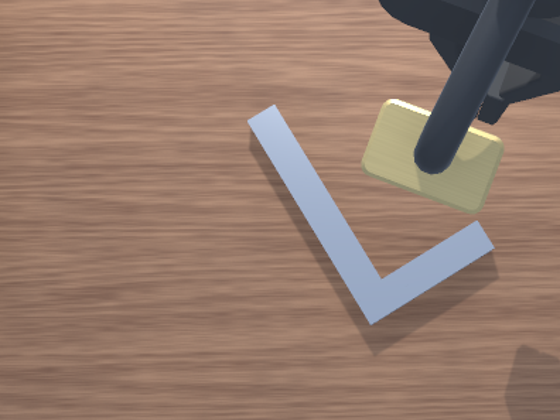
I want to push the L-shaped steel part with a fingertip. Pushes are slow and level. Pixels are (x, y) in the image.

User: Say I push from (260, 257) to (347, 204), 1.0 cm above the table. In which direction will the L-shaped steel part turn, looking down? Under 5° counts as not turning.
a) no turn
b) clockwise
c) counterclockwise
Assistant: b

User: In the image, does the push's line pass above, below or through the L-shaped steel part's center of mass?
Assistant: Above it

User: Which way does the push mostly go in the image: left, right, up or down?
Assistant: right
